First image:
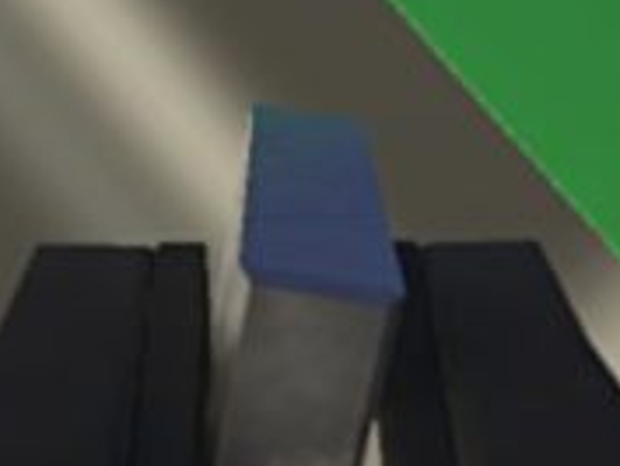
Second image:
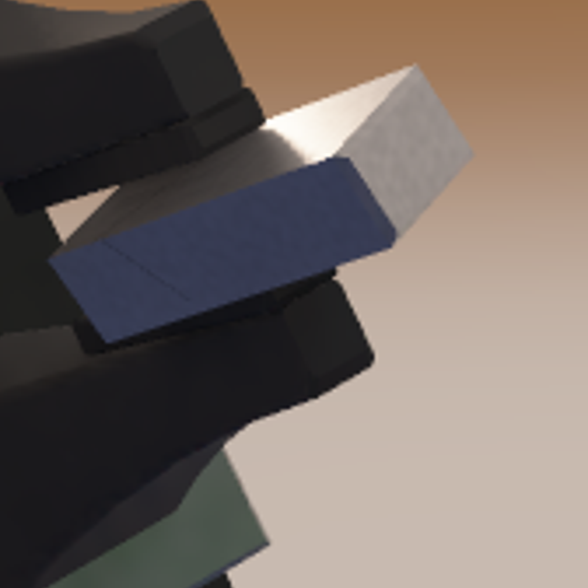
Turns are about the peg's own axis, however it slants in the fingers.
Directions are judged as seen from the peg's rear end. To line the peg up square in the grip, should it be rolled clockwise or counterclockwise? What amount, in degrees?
Counterclockwise, 12°
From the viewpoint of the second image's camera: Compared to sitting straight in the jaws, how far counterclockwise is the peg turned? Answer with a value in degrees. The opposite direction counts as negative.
12
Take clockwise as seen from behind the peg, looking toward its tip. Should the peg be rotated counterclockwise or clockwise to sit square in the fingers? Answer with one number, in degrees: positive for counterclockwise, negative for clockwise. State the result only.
12
